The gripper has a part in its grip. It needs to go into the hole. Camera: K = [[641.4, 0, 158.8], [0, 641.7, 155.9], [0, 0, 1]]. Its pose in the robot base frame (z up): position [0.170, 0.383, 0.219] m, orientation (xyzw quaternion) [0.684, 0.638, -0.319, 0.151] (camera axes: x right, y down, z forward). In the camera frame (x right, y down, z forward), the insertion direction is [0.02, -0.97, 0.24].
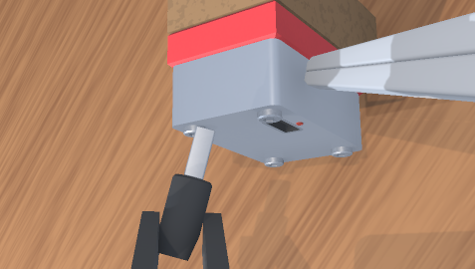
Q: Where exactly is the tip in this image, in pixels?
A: (205, 132)
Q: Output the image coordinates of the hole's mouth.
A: (282, 126)
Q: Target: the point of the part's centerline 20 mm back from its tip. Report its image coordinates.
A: (184, 213)
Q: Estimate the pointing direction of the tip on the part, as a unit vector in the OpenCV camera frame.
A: [0.26, -0.96, 0.14]
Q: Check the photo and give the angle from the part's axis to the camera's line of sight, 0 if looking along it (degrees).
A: 79
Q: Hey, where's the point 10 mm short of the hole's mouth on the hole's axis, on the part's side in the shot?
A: (284, 159)
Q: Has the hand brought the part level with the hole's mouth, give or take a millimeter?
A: no
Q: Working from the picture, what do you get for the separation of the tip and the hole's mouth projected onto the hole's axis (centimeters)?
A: 1.16
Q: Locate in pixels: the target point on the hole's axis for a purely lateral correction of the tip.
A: (284, 164)
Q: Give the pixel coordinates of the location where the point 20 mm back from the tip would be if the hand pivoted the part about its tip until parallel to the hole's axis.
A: (205, 215)
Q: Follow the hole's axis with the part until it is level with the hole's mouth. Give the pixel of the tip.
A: (205, 87)
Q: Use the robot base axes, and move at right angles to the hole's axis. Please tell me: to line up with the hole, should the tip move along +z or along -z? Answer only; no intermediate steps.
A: -z
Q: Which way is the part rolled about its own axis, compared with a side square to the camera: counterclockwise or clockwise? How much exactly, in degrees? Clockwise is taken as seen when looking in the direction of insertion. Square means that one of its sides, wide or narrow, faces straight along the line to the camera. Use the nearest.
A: 1° counterclockwise
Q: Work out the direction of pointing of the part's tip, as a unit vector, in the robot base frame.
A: [-0.97, 0.25, -0.08]
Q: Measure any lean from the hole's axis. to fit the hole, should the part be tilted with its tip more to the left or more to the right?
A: left
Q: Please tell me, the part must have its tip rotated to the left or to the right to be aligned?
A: To the left.
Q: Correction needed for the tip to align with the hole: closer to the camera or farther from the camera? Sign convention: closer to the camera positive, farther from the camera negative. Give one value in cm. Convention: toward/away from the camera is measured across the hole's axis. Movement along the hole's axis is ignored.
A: -3.44
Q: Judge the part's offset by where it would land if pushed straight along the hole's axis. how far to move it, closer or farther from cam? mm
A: farther, 34.4 mm
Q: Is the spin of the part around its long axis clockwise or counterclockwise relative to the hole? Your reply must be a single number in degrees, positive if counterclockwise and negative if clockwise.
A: -37
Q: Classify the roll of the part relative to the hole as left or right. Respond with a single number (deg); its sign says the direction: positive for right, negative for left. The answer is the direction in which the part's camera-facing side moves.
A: +37
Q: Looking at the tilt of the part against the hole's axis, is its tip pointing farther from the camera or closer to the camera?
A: closer
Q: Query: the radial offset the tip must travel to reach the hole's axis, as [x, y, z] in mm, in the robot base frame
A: [0.0, -0.4, -39.9]
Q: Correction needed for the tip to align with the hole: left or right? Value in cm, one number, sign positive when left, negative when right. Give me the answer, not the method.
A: -2.02
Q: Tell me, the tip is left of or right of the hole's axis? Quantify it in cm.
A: 2.02 cm left
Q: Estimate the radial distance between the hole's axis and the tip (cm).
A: 3.99
